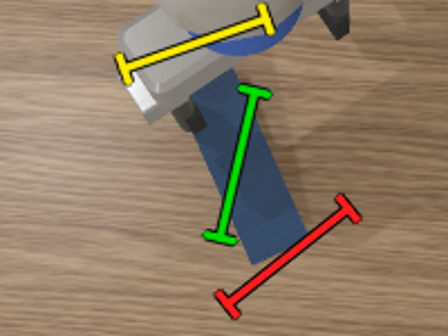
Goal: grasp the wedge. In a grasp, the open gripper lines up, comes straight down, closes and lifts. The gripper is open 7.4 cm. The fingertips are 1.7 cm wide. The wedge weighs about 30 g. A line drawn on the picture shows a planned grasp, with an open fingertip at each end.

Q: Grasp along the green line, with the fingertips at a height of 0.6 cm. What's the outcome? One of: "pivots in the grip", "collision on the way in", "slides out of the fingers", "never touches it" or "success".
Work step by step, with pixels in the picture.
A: Open fingertips: [220, 238] and [254, 91]
Way in: a finger hits the wedge at [236, 75].
Answer: collision on the way in
